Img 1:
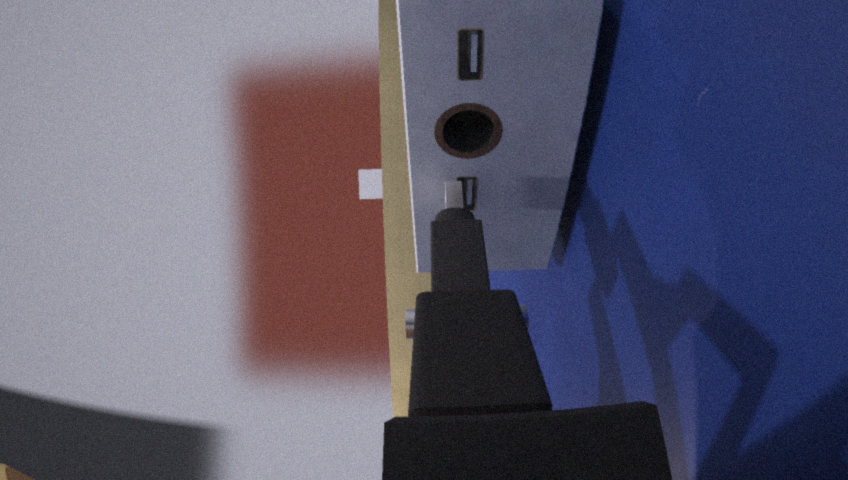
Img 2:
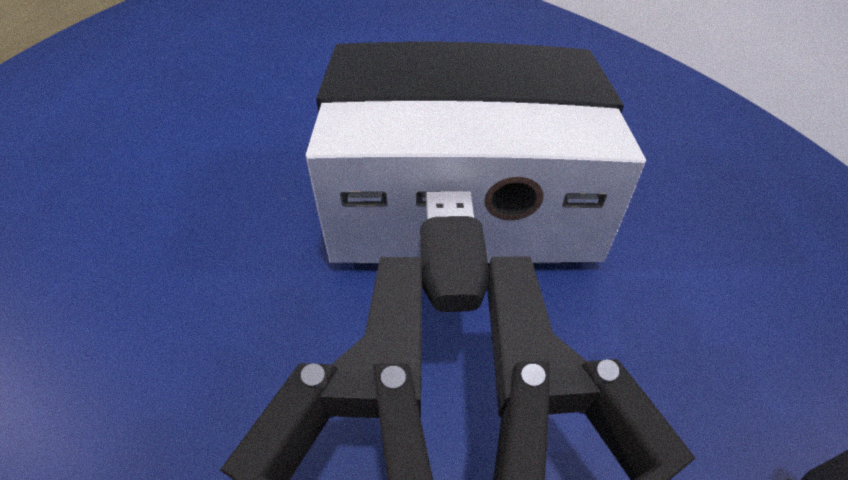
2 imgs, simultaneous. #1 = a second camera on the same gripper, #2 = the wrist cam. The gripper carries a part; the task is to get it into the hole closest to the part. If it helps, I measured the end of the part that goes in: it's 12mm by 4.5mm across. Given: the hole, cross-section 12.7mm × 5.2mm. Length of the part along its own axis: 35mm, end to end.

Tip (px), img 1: (453, 197)
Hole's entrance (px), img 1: (466, 194)
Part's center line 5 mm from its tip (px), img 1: (453, 209)
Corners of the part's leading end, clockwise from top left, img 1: (444, 180), (461, 180), (460, 213), (444, 213)
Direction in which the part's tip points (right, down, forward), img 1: [0.01, -0.73, 0.68]
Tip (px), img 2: (448, 197)
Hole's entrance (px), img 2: (439, 198)
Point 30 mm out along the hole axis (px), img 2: (442, 284)
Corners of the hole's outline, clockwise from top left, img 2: (416, 192), (462, 192), (461, 205), (417, 205)
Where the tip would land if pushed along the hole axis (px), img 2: (447, 188)
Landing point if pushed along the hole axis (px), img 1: (452, 188)
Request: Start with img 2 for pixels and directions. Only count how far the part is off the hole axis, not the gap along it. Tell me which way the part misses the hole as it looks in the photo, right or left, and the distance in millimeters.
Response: Right, 2.5 millimeters
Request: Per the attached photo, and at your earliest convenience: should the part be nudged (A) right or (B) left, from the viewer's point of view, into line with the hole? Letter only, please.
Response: B
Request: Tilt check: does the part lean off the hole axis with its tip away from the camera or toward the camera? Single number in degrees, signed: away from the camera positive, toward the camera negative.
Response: 0
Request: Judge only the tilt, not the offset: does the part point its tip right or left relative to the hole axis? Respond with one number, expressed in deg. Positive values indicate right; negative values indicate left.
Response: -1
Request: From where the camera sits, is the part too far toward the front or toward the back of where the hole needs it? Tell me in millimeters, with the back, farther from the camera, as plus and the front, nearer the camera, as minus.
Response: -3.8 mm
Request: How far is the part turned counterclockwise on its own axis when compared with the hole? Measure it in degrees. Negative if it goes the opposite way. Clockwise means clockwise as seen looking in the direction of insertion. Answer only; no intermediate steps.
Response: 0
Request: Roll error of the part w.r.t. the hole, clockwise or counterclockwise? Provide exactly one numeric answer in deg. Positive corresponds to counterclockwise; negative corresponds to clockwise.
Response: 0
